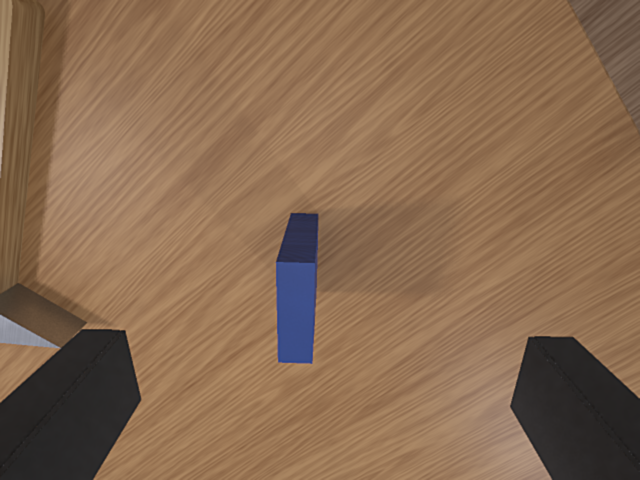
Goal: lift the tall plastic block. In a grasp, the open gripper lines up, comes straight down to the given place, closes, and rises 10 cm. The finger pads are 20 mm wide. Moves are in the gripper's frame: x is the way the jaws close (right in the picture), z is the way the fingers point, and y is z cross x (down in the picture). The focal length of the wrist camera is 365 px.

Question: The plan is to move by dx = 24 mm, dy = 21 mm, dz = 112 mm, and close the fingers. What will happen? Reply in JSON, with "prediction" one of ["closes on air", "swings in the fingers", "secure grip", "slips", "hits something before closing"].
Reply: {"prediction": "hits something before closing"}

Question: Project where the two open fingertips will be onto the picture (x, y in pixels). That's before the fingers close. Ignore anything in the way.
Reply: (289, 251) and (452, 253)
